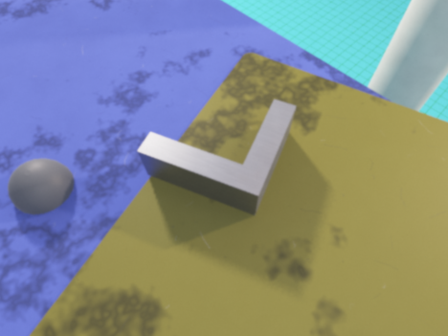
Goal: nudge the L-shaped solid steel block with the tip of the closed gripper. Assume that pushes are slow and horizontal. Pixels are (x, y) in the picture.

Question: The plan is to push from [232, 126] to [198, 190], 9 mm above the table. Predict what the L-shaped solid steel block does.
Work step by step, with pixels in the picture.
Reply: In the picture, it goes mostly down.
The center of mass is at [231, 162]. Projected to the push's height, it's at [231, 167].
The push's line passes left of the center of mass.
Pushing down, left of the center of mass, turns it counterclockwise.
Answer: It slides, and turns counterclockwise by about 15° (seen from above).
